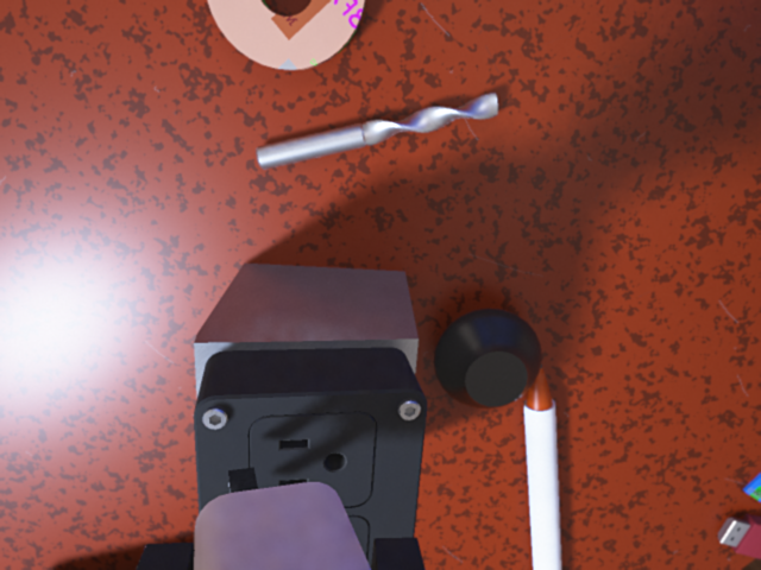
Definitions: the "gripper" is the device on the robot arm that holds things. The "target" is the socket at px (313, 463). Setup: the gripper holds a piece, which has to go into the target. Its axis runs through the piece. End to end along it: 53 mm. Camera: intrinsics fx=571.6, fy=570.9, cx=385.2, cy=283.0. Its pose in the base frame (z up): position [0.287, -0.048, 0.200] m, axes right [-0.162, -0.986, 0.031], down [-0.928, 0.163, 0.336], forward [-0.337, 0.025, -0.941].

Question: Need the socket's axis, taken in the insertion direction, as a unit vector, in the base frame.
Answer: [0.03, 0.14, -0.99]

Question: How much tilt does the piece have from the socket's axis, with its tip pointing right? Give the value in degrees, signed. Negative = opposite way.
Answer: -7

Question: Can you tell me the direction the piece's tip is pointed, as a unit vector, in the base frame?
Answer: [-0.10, 0.30, -0.95]

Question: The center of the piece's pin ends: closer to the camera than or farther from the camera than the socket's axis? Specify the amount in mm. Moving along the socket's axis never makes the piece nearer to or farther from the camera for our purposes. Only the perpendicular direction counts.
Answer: farther, 1 mm

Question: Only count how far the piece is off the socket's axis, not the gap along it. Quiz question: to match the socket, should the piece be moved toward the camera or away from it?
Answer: Toward it

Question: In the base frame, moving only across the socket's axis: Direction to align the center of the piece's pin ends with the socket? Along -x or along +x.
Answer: -x

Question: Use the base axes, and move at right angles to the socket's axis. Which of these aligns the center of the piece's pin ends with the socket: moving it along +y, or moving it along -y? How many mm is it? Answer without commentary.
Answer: -y, 13 mm

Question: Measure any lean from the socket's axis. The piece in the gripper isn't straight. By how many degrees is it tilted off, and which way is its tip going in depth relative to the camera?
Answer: 10°, tip away from the camera

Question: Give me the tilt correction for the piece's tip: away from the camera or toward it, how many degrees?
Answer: Toward the camera, 10°

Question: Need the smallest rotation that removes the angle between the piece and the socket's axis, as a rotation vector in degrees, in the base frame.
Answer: [-9, -8, -1]

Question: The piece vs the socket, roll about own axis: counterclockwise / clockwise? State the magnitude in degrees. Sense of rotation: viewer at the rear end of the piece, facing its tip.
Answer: 0°

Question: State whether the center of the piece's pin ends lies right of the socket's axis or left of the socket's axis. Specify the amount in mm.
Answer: left, 13 mm

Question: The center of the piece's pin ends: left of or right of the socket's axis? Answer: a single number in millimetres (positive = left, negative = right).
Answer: 13

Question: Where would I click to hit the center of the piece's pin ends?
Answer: [262, 491]

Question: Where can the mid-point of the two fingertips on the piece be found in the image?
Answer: [285, 559]

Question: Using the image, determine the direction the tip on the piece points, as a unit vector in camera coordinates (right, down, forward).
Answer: [-0.30, -0.17, 0.94]

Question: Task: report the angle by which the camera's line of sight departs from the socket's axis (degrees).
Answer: 37°

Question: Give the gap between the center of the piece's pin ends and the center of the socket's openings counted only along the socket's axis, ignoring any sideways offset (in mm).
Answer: 7 mm

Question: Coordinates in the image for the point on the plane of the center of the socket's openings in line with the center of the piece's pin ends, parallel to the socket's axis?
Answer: [263, 472]

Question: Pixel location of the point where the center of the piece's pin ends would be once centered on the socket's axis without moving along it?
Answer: [315, 481]
